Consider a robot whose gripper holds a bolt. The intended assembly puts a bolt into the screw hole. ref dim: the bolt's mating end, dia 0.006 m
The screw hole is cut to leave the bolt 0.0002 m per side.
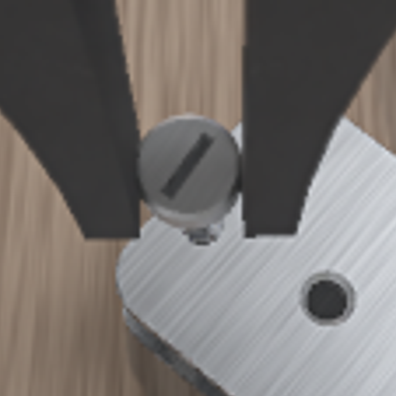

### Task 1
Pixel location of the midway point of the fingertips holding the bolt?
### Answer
(191, 192)

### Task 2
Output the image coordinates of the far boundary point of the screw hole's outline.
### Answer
(332, 278)

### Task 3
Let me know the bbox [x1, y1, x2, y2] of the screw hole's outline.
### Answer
[306, 277, 348, 319]

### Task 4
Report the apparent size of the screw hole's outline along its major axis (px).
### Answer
43 px

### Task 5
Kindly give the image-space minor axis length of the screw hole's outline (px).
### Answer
41 px

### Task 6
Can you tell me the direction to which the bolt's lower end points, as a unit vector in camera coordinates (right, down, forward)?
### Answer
[-0.03, 0.24, 0.97]

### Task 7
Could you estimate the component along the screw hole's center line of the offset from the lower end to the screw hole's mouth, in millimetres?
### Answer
23 mm

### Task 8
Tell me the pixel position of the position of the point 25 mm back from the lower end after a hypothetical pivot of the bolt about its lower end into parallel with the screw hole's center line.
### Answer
(205, 150)

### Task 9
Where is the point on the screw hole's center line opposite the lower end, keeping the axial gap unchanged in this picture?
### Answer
(350, 254)

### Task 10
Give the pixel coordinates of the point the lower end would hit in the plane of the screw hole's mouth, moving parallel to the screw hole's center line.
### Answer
(200, 272)

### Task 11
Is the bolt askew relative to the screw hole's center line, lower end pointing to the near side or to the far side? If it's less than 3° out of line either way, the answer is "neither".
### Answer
far side

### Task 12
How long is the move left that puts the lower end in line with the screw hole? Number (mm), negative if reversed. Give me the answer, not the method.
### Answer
-20

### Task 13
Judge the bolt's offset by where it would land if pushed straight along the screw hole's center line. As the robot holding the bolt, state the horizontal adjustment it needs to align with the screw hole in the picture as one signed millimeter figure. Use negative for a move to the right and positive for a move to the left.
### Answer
-20 mm
